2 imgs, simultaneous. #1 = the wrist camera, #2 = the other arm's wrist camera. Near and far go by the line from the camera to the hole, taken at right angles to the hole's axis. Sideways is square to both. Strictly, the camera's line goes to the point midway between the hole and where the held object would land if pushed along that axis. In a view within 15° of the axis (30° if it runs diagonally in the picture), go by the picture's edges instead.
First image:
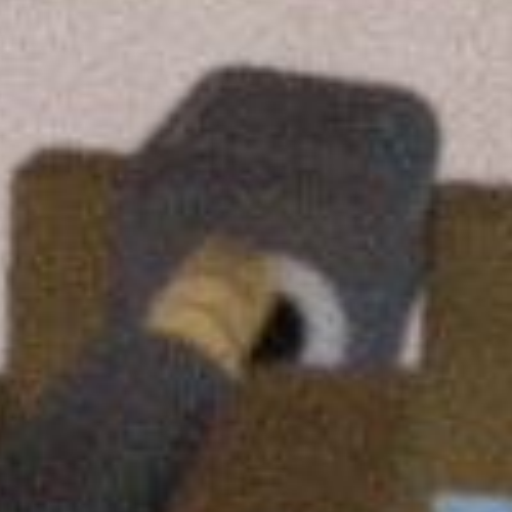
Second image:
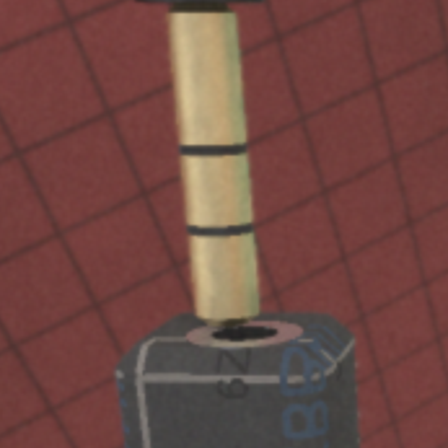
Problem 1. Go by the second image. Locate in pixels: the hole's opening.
(244, 333)
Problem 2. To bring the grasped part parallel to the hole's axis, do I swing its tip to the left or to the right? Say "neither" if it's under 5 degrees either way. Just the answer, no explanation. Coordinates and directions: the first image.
neither
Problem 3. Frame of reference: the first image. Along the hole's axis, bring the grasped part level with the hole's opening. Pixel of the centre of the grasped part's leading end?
(231, 276)
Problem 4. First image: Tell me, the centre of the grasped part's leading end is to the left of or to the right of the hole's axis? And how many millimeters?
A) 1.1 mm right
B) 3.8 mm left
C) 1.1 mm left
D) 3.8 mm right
B
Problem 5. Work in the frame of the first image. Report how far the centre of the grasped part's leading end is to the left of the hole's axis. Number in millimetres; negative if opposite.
3.8
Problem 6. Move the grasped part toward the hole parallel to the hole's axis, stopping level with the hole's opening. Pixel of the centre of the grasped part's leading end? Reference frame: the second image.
(228, 325)
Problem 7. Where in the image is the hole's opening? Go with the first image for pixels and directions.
(263, 331)
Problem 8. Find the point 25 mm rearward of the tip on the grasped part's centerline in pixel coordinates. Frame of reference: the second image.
(205, 59)
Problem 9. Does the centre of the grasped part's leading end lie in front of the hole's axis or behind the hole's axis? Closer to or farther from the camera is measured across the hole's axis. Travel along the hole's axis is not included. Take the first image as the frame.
In front
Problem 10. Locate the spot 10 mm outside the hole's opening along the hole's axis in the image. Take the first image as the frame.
(241, 376)
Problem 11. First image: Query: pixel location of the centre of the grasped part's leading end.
(230, 277)
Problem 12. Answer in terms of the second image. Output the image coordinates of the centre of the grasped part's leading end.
(228, 321)
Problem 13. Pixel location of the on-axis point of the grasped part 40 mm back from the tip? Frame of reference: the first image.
(108, 486)
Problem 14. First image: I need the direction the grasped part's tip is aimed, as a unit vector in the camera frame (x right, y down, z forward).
[0.00, -0.27, 0.96]
